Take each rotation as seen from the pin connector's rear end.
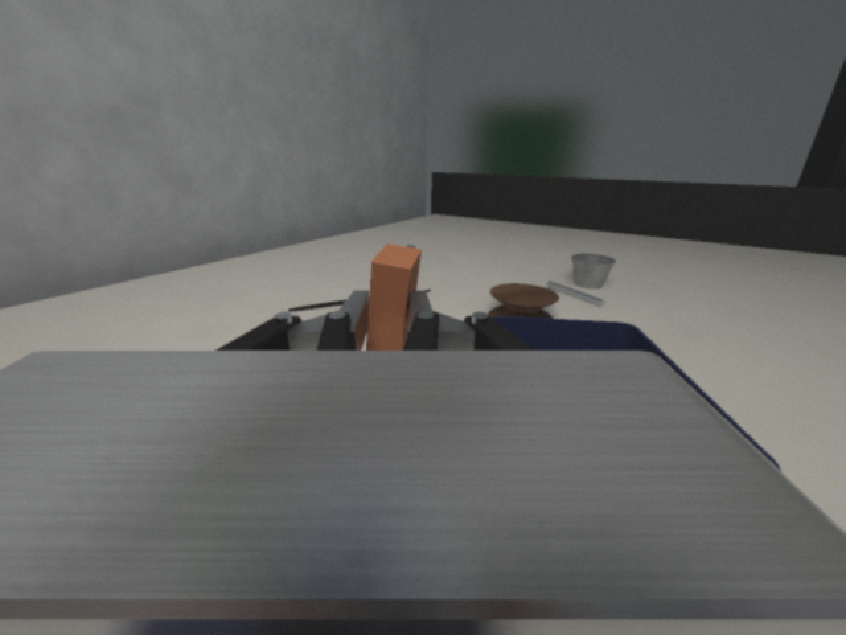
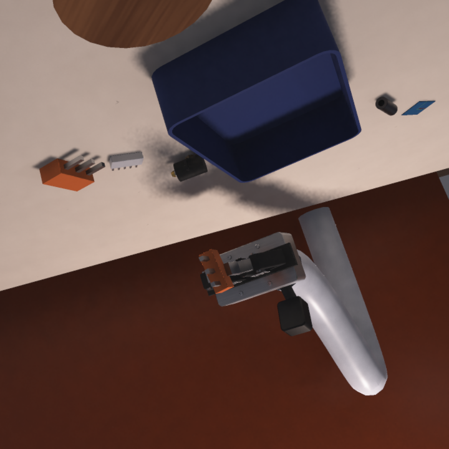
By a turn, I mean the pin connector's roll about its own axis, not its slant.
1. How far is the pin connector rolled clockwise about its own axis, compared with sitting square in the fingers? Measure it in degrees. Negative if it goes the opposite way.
7
